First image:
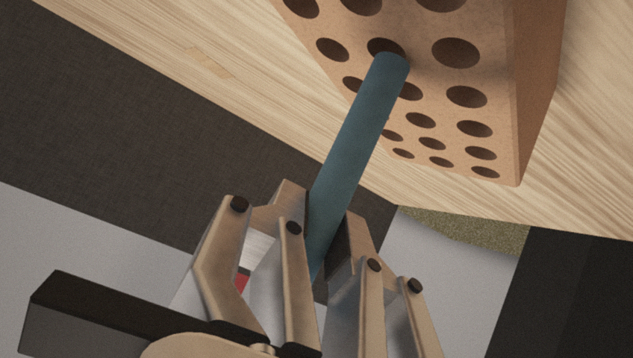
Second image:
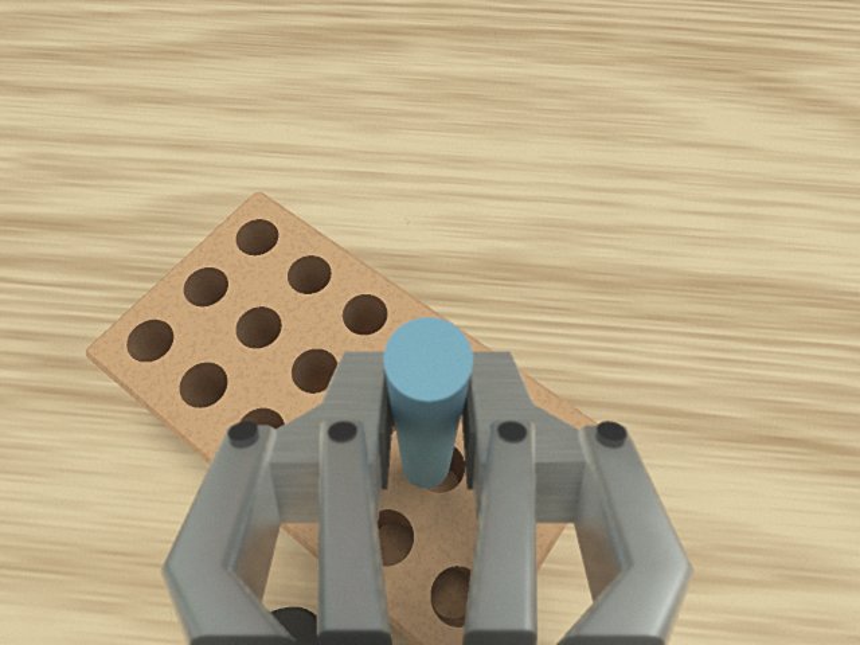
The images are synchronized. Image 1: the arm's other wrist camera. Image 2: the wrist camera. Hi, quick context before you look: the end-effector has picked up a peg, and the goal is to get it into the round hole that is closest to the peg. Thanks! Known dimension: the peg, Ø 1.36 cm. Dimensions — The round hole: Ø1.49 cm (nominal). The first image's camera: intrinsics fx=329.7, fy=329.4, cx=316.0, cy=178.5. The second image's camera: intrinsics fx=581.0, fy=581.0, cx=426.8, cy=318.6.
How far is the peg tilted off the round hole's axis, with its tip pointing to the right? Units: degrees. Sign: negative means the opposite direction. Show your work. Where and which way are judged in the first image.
Tip at x=392, y=64
50 mm back along its center line: x=334, y=188
If it were straight, that would be at x=335, y=188
The difference has a component of 1.1 px to the left
At about 2.95 px/mm, that's 1.1 / 2.95 = 0.4 mm
Its tail end leans asin(0.4 / 50) = 0° that way
Final answer: 0

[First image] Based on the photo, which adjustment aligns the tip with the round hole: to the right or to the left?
Left

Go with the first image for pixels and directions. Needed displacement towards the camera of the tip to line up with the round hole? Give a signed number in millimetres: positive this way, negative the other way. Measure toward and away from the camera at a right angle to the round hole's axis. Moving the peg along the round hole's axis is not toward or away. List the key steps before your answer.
Tip at x=392, y=64, round hole at x=386, y=51
Gap along the axis ≈ 2.5 mm
Pushed straight in, it lands at x=394, y=58
Its miss has a component of 2.4 px further from the camera
Scale that way ≈ 1.6 px/mm
Offset = 2.4 / 1.6 = 1.5 mm
Final answer: 1.5
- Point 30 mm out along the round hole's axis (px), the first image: x=352, y=124
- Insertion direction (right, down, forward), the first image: [0.42, -0.90, 0.15]
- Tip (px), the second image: x=425, y=464
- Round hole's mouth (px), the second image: x=439, y=466
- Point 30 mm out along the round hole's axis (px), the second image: x=442, y=444
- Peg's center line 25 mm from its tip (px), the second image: x=426, y=445
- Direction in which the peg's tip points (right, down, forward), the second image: [-0.01, 0.41, 0.91]
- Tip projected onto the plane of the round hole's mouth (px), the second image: x=425, y=465
